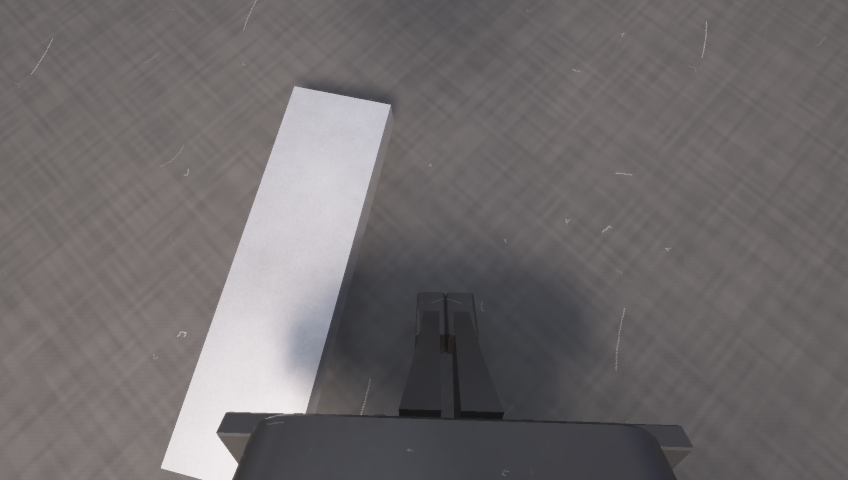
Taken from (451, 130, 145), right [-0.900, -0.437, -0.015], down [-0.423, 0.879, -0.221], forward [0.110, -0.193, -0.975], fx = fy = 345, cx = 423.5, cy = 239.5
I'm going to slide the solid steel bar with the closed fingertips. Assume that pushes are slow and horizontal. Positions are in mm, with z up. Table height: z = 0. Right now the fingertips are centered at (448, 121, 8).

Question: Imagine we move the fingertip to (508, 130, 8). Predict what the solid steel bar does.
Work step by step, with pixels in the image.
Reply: The push goes from (445, 302) to (300, 254).
In the image, it goes mostly left.
The center of mass is at (295, 268).
The push's line passes above the center of mass.
Pushing left, above the center of mass, turns it counterclockwise.
Answer: It slides, and turns counterclockwise by about 10° (seen from above).

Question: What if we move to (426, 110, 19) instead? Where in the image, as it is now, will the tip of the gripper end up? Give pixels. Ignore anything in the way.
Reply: (515, 299)

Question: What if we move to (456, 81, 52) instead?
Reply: (484, 156)

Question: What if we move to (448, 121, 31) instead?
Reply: (448, 299)

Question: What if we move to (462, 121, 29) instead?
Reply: (409, 280)
